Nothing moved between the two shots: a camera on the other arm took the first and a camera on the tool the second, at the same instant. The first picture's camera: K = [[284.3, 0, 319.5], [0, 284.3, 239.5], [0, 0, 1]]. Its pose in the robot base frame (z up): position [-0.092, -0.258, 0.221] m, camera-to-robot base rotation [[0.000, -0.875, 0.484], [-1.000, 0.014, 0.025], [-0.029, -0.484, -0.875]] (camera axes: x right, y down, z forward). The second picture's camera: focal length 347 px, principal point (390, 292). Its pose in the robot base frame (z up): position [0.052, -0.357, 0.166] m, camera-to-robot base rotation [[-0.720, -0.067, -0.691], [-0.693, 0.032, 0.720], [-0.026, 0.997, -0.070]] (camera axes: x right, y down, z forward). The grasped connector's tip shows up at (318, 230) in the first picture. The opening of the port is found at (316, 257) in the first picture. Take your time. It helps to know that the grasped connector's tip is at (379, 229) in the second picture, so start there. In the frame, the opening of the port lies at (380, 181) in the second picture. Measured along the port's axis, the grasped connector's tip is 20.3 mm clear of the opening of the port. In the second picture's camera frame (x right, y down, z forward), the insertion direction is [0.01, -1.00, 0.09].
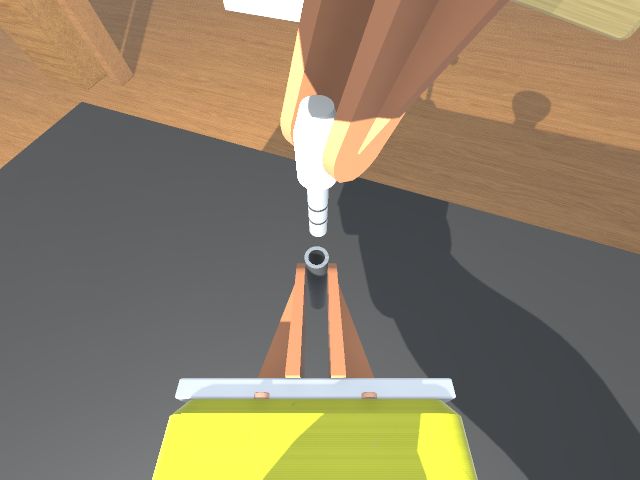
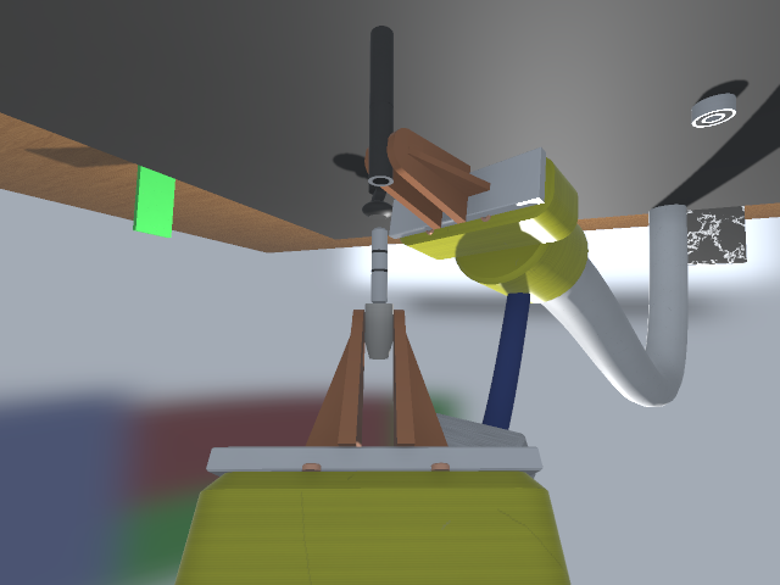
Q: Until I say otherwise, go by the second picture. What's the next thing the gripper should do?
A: Move the grasped connector 0.001 m further from the camera. Then slide it straight in.
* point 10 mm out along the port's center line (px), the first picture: (316, 246)
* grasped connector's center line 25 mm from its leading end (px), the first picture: (317, 186)
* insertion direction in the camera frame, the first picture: [0.00, 0.48, 0.88]
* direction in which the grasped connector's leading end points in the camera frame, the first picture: [0.00, 0.48, 0.88]
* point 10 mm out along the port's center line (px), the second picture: (380, 205)
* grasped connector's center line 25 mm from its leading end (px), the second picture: (379, 291)
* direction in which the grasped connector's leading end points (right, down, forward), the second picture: [0.01, -1.00, 0.09]
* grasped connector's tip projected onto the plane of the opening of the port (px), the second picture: (380, 179)
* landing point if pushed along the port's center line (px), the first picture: (318, 254)
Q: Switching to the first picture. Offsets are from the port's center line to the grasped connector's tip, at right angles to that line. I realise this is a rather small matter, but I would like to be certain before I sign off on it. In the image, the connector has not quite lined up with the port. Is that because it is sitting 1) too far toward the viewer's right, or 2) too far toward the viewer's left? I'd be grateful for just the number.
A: 1
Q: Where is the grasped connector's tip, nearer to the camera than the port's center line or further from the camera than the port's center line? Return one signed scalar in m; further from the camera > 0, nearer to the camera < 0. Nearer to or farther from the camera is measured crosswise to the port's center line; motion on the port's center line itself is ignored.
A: 0.001
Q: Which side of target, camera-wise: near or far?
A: Far.
